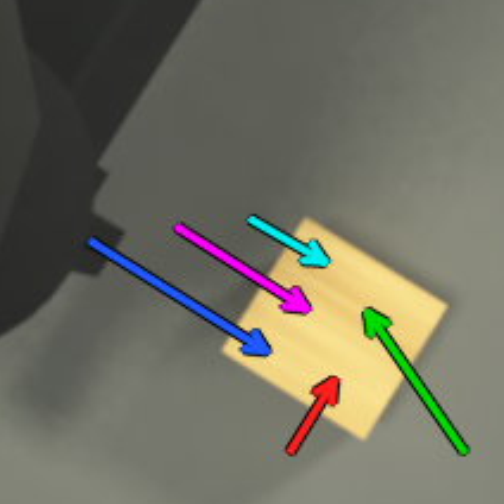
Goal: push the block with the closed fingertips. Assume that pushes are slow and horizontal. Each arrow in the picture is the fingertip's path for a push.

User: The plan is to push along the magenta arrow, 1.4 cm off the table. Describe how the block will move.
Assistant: It slides along with almost no turn.
